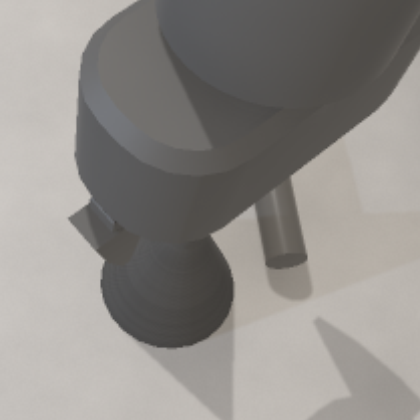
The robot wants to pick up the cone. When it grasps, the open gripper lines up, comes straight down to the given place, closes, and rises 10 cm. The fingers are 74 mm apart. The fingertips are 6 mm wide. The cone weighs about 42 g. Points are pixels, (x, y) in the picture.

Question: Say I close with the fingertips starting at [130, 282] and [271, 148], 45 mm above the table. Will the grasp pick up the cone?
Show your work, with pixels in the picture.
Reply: Way in: clear.
The fingers overlap it by 17 mm from their tips.
Width at the pads: 16 mm
Once gripped, the pads press on it about 20° from head-on.
Weight: about 42 g
Center of mass: [172, 267], 1 mm horizontally from the middle of where it's gripped
The pads can hold that.
Answer: Yes
